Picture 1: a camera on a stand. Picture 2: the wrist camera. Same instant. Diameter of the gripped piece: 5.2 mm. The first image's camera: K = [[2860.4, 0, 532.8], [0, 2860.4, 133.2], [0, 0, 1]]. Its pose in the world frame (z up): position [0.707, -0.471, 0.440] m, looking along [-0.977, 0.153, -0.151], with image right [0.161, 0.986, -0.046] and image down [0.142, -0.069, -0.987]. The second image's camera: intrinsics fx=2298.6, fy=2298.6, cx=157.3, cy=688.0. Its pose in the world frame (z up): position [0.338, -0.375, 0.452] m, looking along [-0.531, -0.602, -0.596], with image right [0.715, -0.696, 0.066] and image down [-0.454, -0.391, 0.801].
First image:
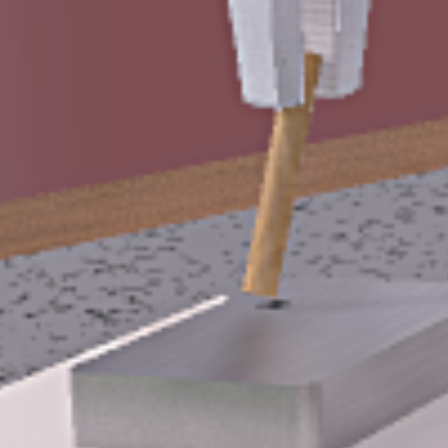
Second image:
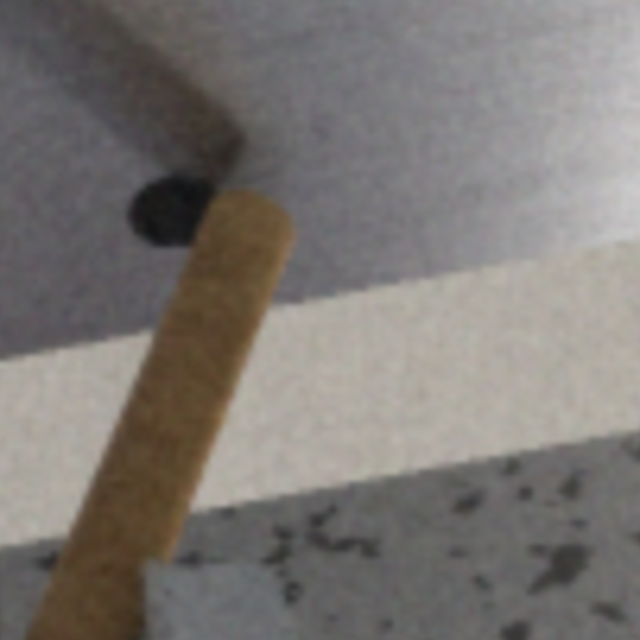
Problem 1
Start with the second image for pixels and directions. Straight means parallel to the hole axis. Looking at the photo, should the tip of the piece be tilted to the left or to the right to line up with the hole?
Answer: To the left.

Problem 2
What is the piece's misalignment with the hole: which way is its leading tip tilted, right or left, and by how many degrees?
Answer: Right, 20 degrees

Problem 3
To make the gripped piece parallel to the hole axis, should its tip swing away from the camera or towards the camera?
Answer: Towards

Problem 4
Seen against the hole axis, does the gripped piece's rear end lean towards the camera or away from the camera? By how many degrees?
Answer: Towards, 4 deg

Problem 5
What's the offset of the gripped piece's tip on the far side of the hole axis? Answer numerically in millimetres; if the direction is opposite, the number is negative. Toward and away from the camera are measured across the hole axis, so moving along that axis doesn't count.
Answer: 0

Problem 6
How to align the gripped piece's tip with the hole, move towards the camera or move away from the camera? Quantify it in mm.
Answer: 0 mm

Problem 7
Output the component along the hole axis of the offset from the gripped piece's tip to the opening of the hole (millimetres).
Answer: 2 mm

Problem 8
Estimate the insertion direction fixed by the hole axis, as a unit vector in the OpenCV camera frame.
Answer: [-0.07, -0.80, 0.60]

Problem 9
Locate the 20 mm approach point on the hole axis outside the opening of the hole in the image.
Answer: [202, 469]

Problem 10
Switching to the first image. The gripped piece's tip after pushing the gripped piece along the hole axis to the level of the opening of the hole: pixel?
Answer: [260, 310]

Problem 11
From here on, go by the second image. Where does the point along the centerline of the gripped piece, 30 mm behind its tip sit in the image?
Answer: [92, 612]

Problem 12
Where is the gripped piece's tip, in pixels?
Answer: [250, 227]

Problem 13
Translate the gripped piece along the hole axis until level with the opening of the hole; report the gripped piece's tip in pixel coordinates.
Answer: [246, 198]

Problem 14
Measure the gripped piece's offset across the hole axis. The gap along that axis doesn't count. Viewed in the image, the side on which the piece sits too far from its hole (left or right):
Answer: Right

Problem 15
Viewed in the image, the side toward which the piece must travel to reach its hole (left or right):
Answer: Left

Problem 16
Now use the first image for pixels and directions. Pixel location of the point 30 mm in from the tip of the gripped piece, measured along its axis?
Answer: [297, 99]

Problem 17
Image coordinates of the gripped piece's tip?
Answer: [259, 294]

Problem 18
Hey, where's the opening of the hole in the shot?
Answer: [273, 304]

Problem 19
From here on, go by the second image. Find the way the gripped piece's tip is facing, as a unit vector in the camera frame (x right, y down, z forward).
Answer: [0.28, -0.75, 0.60]

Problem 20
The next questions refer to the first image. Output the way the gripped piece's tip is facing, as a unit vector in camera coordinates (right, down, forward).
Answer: [-0.18, 0.98, -0.12]

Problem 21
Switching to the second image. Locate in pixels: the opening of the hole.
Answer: [175, 212]
